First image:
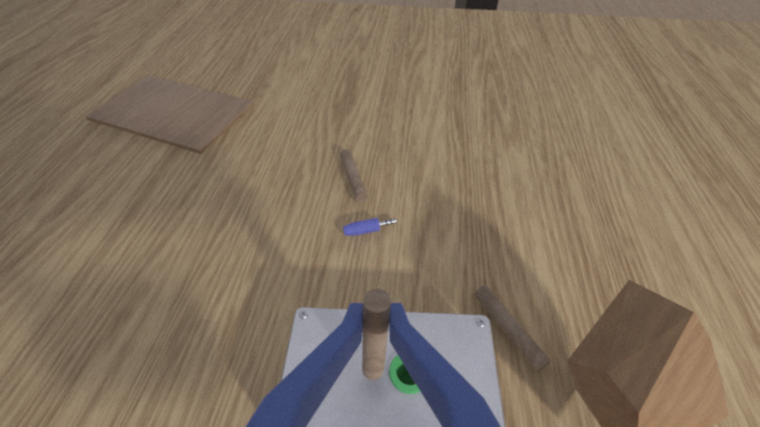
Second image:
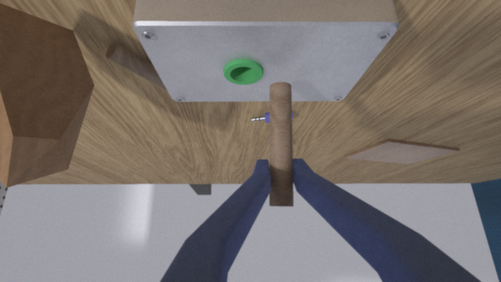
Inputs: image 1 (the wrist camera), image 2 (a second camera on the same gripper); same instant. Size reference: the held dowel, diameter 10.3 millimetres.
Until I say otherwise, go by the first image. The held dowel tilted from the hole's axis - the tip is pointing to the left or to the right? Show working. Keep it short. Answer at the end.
Tip at (373, 368)
50 mm back along its center line: (376, 307)
If it were straight, that would be at (371, 319)
The difference has a component of 4.1 px to the right
At about 2.7 px/mm, that's 4.1 / 2.7 = 1.5 mm
Its rear end leans asin(1.5 / 50) = 2° that way, so its tip points to the left
Answer: left
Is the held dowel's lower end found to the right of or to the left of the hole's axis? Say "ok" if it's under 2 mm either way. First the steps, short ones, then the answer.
Tip at (373, 368), hole at (409, 371)
Gap along the axis ≈ 8.3 mm
Pushed straight in, it lands at (373, 374)
Its miss has a component of 36.2 px to the left
Scale that way ≈ 2.09 px/mm
Offset = 36.2 / 2.09 = 17.3 mm
Answer: left
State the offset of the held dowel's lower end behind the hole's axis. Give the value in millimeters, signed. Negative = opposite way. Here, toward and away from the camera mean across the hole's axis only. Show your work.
The first image: tip at (373, 368), hole at (409, 371)
The second image: tip at (280, 86), hole at (243, 74)
Let g be the gap along the axis, d the offset away from the first image's camera, and s the offset to the right in the first image
s ≈ -17.3 mm
In the first image it looks -2.4 mm out along the axis: 0.34 g + 0.93 d + 0.12 s = -2.4
In the second image it looks 5.5 mm out along the axis: 0.84 g + 0.55 d - 0.02 s = 5.5
Solving: g = 8.4 mm, d = -3.4 mm
Answer: -3.4
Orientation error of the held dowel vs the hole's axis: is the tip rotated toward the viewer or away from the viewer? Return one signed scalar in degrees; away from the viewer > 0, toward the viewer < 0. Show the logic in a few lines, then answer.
Tip at (373, 368)
50 mm back along its center line: (376, 307)
If it were straight, that would be at (371, 319)
The difference has a component of 12.2 px away from the viewer
At about 2.49 px/mm, that's 12.2 / 2.49 = 4.9 mm
Its rear end leans asin(4.9 / 50) = 6° that way, so its tip points toward the viewer
Answer: -6
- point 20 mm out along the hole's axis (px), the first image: (412, 354)
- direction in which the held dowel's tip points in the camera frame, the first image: [-0.04, 0.73, 0.68]
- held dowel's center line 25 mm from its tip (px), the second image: (280, 137)
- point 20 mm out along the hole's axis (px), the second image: (243, 111)
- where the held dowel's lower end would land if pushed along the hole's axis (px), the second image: (279, 71)
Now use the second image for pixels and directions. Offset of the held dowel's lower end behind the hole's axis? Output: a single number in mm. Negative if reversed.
-1.2
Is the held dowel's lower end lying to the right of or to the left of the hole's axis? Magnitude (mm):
17.6 mm right
